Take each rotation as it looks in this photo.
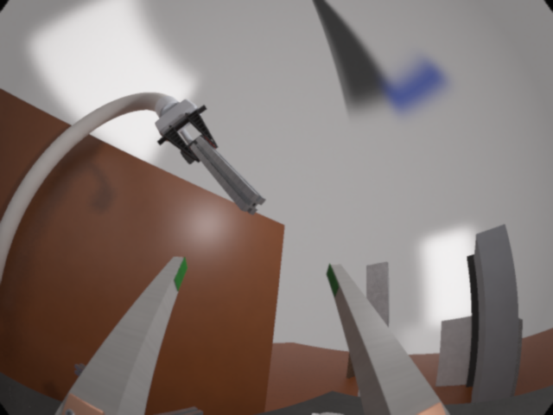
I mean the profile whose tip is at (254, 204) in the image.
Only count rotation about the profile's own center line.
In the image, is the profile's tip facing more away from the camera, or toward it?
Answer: Toward
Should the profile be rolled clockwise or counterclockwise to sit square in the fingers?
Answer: Clockwise
